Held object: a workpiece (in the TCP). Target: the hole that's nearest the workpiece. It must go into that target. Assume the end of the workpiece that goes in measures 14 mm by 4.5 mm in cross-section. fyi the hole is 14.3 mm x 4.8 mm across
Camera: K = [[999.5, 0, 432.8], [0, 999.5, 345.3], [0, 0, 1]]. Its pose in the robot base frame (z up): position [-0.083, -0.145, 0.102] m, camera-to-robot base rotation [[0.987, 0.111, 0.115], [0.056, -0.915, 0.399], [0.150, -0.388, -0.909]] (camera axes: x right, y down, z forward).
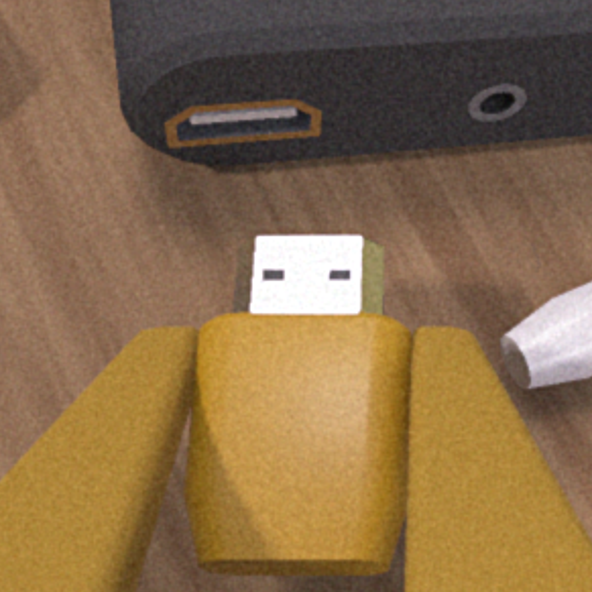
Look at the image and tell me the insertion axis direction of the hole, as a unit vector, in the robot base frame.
[-0.25, 0.97, 0.00]
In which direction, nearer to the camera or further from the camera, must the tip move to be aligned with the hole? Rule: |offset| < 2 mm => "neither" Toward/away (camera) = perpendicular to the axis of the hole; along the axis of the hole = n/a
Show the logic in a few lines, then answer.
Tip at x=311, y=246, hole at x=244, y=122
Gap along the axis ≈ 18.6 mm
Pushed straight in, it lands at x=284, y=88
Its miss has a component of 29.0 px nearer to the camera
Scale that way ≈ 5.75 px/mm
Offset = 29.0 / 5.75 = 5.0 mm
=> Further
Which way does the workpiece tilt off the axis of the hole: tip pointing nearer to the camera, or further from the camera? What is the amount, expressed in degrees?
Further, 1°
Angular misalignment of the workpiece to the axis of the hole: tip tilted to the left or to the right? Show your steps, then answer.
Tip at x=311, y=246
30 mm back along its center line: x=294, y=558
If it were straight, that would be at x=365, y=553
The difference has a component of 70.2 px to the left
At about 11.85 px/mm, that's 70.2 / 11.85 = 5.9 mm
Its rear end leans asin(5.9 / 30) = 11° that way, so its tip points to the right
=> Right
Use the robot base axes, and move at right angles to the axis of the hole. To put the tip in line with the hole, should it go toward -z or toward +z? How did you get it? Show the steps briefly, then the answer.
Move to the right ≈ -4.6 mm, along [0.96, 0.25, 0.09]
Move further from the camera ≈ 5.0 mm, along [0.09, 0.02, -1.00]
z: -4.6 × 0.09 + 5.0 × -1.0 = -5.4 mm
=> -z
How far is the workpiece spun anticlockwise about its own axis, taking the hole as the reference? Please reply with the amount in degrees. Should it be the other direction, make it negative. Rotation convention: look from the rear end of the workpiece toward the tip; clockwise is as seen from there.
+9
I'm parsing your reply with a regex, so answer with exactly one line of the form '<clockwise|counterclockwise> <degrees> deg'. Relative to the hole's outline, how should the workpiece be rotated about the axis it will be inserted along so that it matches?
clockwise 9 deg
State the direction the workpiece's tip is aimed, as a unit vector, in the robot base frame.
[-0.06, 1.00, 0.00]
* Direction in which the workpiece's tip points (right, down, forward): [0.00, -0.92, 0.39]
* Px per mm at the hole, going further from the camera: 5.5
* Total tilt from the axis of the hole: 11°
